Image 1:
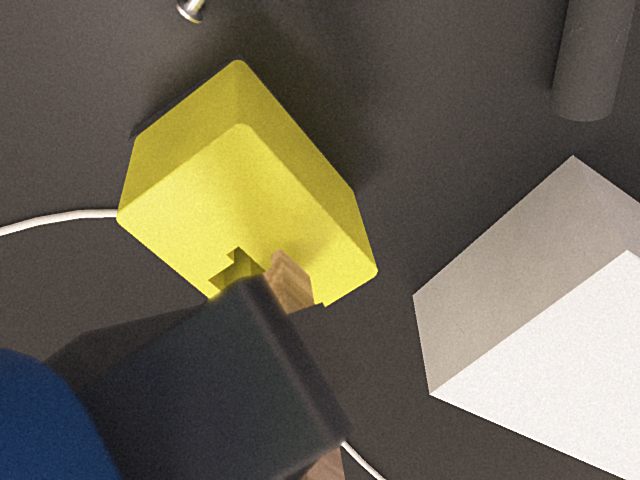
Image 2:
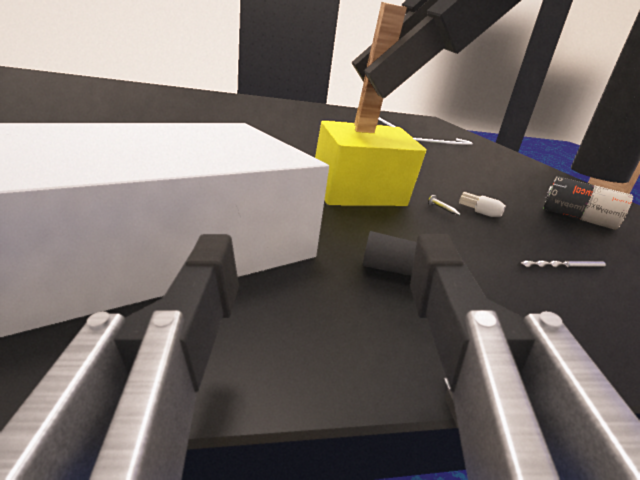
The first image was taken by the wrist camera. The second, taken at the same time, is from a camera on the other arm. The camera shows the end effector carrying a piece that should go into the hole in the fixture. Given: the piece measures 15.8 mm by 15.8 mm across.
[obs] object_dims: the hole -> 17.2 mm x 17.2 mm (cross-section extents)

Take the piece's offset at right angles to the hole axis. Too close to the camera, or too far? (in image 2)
Too close.

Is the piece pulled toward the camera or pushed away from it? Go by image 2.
pulled

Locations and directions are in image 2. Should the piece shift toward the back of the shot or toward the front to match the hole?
Toward the back
